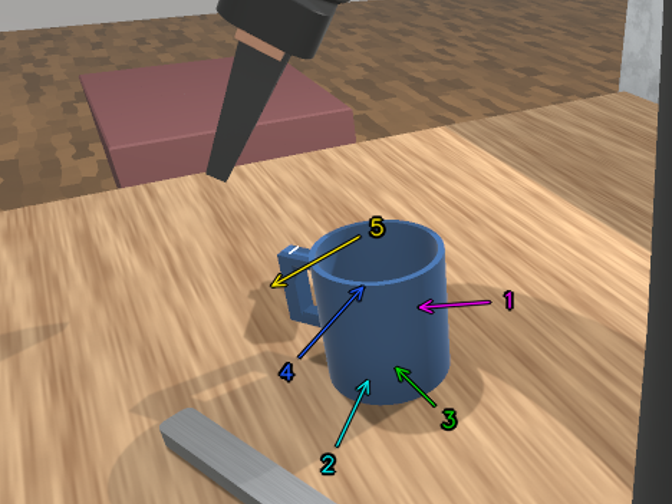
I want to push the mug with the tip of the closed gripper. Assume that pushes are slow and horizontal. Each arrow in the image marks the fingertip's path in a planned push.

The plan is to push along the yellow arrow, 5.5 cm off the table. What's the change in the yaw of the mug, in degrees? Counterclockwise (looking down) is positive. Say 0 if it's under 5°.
27
